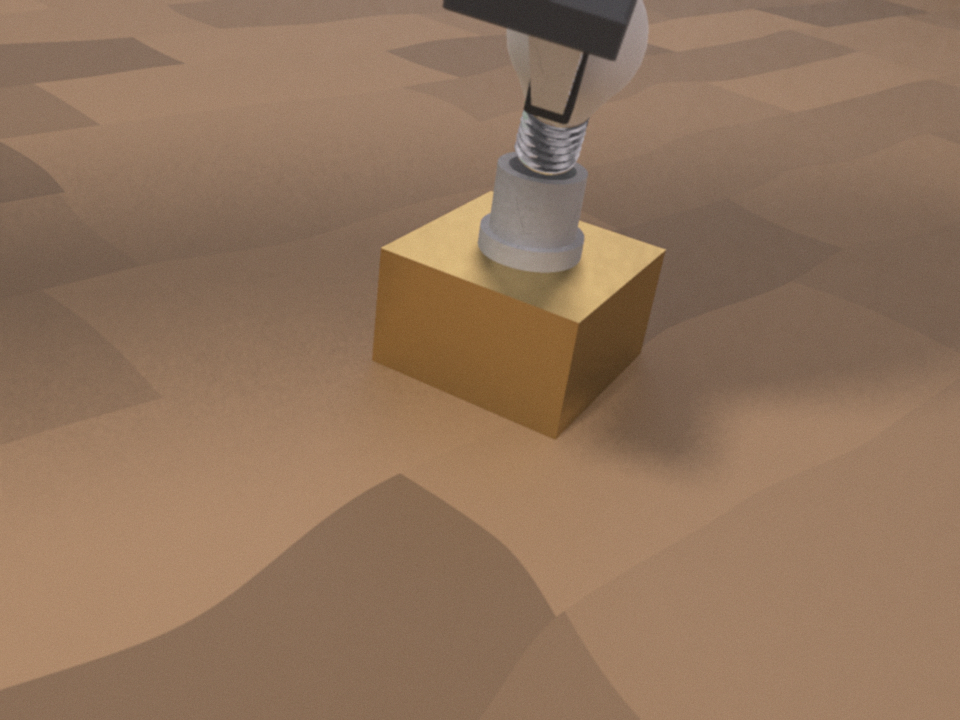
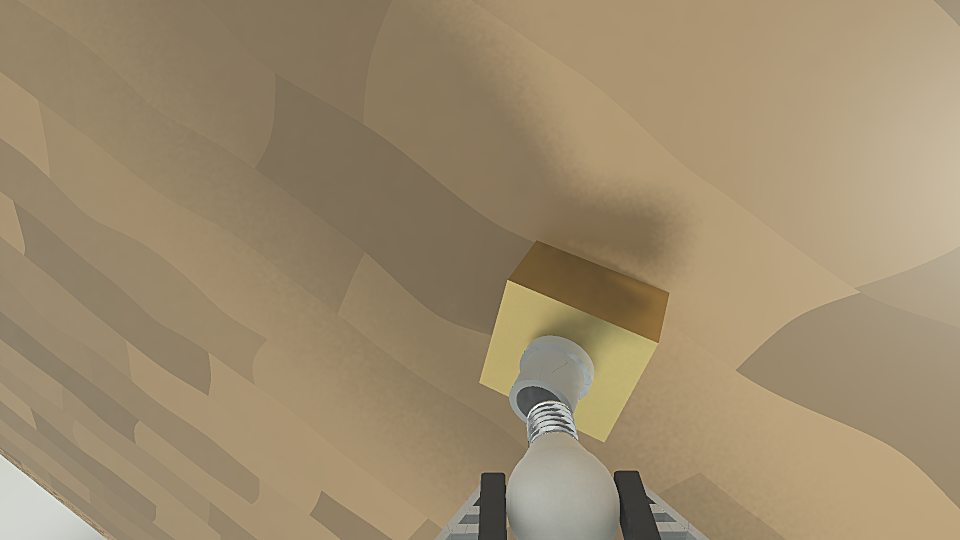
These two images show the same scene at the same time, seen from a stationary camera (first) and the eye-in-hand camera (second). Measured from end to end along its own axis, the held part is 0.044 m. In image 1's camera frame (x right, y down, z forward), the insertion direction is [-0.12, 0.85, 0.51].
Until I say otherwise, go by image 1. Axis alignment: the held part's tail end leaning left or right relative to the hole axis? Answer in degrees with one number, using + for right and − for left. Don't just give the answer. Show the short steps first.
Leading end at (545, 153)
10 mm back along its center line: (555, 117)
If it were straight, that would be at (553, 107)
The difference has a component of 3.4 px right
At about 4.84 px/mm, that's 3.4 / 4.84 = 0.7 mm
Its tail end leans asin(0.7 / 10) = 4° that way, so its leading end points left
=> +4
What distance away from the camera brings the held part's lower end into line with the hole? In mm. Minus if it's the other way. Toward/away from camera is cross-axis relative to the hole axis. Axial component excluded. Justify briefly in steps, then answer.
Image 1: leading end at (545, 153), hole at (542, 167)
Image 2: leading end at (550, 418), hole at (539, 406)
Let g be the gap along the axis, d the offset away from image 1's camera, and s the offset to the right in image 1
s ≈ 0.2 mm
In image 1 it looks 2.9 mm out along the axis: 0.94 g + 0.33 d = 2.9
In image 2 it looks 4.1 mm across the axis (right is positive): -0.9 d - 0.44 s = 4.1
Solving: g = 4.7 mm, d = -4.7 mm
=> +4.7
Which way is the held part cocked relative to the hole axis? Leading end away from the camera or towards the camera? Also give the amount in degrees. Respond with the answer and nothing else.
away, 23 degrees
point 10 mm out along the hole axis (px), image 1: (550, 122)
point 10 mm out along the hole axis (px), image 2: (529, 429)
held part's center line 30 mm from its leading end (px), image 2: (561, 501)
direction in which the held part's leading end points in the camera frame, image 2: [0.04, -0.38, 0.92]
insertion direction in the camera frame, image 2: [0.40, -0.48, 0.78]
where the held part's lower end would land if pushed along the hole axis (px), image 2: (554, 407)
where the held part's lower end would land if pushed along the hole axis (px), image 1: (542, 174)
